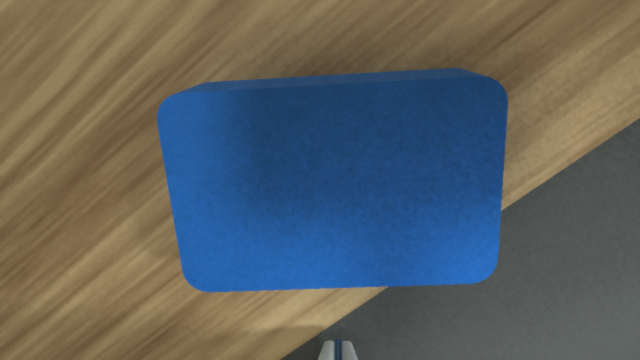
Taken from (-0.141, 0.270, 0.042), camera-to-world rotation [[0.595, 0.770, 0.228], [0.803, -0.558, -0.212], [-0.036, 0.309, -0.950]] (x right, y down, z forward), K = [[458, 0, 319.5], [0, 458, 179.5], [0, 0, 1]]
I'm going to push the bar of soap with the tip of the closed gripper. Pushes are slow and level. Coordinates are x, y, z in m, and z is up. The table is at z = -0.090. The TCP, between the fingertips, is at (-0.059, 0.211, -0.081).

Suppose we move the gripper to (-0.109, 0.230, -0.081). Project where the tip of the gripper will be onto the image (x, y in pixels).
(289, 211)

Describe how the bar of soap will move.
It slides, and turns clockwise by about 20° (seen from above).
